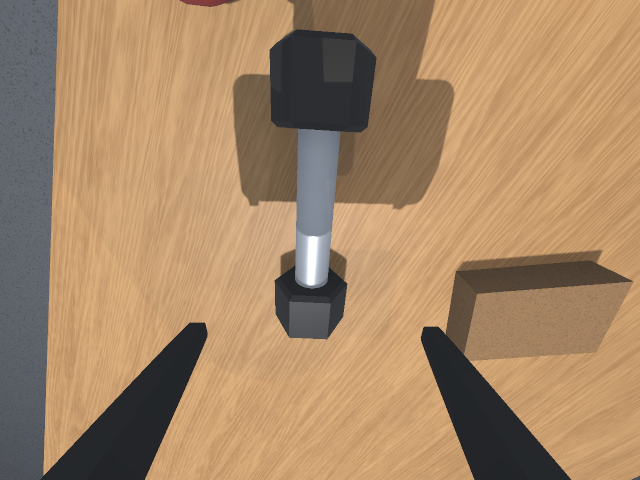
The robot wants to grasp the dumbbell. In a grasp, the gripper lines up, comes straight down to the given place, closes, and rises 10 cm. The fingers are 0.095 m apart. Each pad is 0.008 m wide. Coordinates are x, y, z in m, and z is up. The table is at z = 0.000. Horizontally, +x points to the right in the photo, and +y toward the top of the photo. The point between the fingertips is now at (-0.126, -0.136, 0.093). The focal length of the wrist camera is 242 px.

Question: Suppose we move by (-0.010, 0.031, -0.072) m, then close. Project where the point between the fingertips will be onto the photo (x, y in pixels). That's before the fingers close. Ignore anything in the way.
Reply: (300, 212)

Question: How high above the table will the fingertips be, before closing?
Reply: 0.021 m

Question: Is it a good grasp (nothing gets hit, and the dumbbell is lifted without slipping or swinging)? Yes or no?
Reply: Yes

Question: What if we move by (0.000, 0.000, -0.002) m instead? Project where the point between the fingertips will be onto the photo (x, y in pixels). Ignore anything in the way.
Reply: (315, 326)

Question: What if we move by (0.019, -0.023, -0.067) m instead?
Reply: (342, 284)

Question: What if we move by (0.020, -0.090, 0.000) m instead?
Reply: (350, 443)
